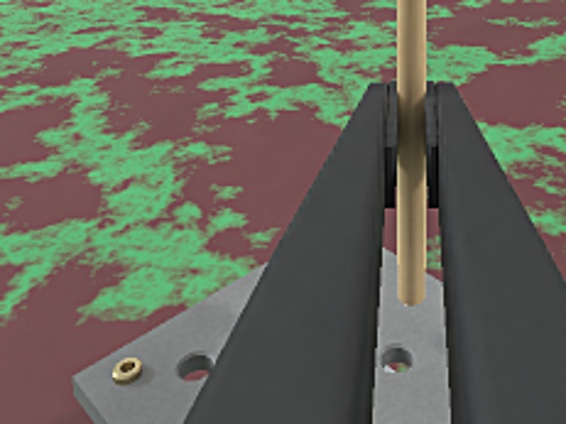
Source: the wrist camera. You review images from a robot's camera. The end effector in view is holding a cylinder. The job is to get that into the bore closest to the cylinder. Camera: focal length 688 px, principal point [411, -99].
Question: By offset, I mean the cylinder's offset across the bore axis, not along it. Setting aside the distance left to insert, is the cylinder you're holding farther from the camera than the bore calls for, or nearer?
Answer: Farther
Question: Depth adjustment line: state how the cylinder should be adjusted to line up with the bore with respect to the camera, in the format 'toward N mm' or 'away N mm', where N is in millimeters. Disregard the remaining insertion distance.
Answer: toward 3.4 mm
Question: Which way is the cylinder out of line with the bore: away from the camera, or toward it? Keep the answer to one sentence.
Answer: It is out of line away from the camera.
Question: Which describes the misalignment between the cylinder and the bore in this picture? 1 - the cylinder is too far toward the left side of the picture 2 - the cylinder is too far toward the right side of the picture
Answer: 2
